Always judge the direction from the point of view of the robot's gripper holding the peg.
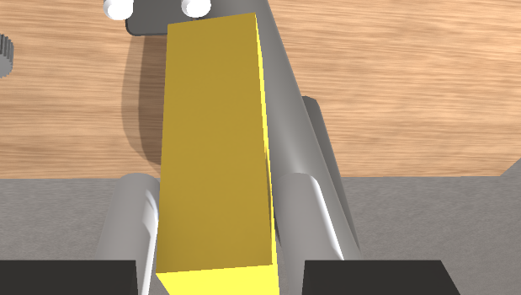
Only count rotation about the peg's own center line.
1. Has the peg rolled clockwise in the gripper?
No
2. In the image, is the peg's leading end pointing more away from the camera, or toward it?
Away
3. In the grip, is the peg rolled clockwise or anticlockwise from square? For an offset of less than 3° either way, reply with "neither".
Anticlockwise
